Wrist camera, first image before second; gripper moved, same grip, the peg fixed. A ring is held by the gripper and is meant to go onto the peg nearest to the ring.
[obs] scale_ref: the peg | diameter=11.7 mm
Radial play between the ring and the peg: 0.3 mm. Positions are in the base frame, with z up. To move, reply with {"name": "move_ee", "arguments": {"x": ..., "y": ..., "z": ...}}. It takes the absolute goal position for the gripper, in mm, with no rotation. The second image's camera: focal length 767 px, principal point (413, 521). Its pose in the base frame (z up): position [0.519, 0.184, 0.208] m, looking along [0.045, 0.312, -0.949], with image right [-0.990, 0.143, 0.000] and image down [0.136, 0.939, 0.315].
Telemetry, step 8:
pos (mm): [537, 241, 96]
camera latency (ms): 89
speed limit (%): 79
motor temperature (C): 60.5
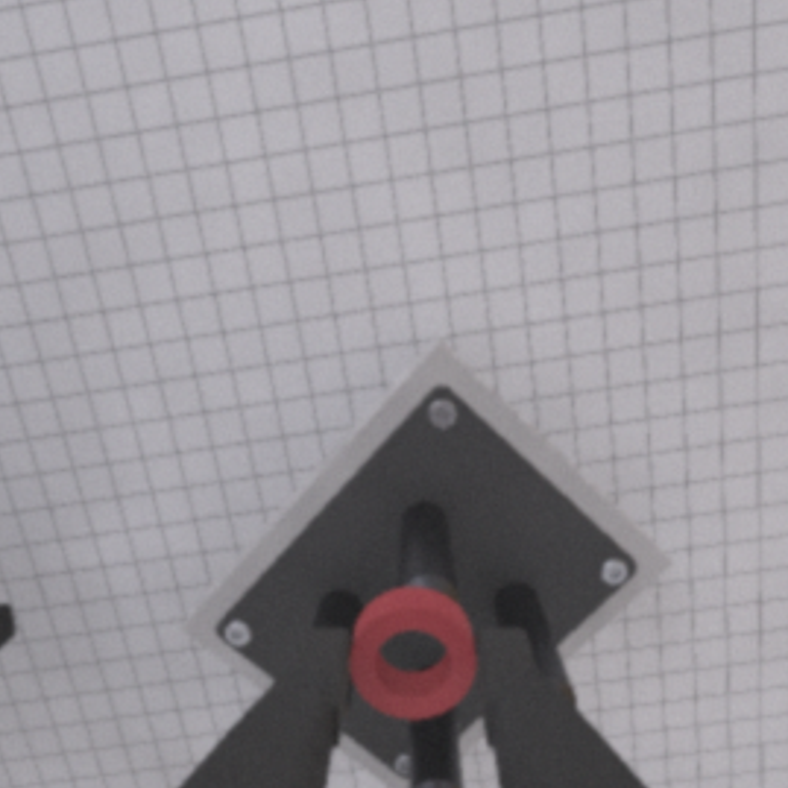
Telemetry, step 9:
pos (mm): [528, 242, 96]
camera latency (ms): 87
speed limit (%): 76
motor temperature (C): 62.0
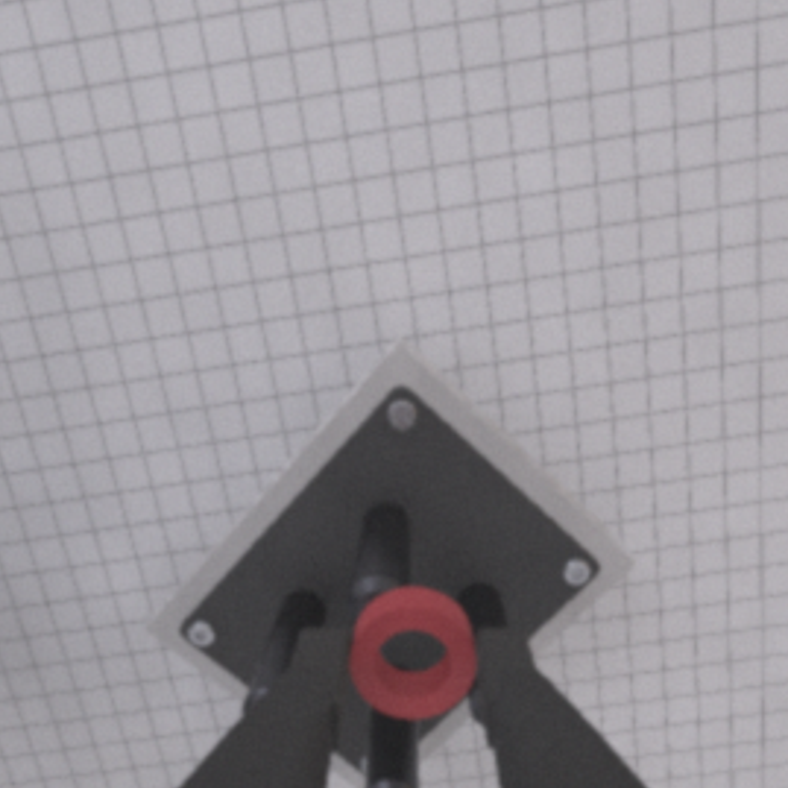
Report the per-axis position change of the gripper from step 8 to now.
[-9, 1, 0]
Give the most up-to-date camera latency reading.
87 ms
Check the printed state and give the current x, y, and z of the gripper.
[528, 242, 96]
